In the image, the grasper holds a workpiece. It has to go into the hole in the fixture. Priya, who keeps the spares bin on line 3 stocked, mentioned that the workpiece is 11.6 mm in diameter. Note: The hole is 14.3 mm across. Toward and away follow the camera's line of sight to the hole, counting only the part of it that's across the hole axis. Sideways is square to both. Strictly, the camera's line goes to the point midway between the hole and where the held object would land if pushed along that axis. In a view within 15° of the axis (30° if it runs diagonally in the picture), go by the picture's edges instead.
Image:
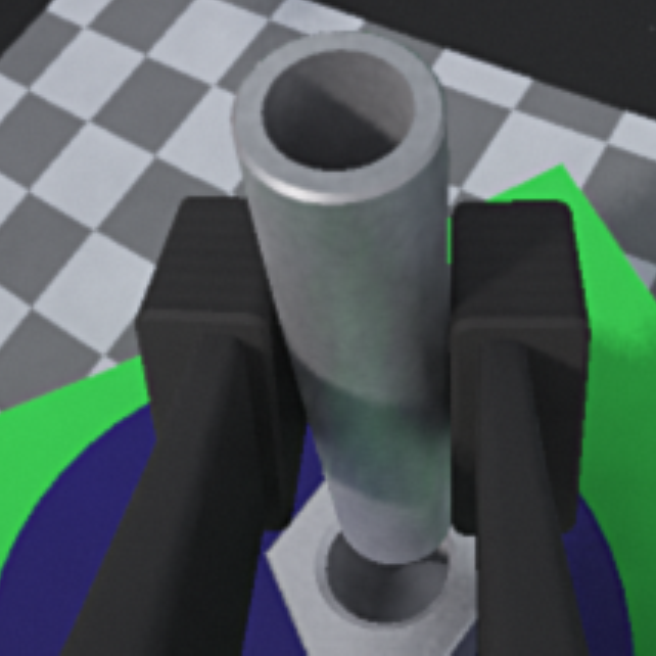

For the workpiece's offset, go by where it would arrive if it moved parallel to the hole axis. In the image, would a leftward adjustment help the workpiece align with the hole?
Yes
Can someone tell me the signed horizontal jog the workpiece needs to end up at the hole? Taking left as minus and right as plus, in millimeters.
-4.3 mm
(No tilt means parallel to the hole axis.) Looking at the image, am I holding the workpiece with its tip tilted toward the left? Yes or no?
Yes
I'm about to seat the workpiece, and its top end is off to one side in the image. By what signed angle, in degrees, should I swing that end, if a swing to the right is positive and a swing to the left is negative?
-7.4°
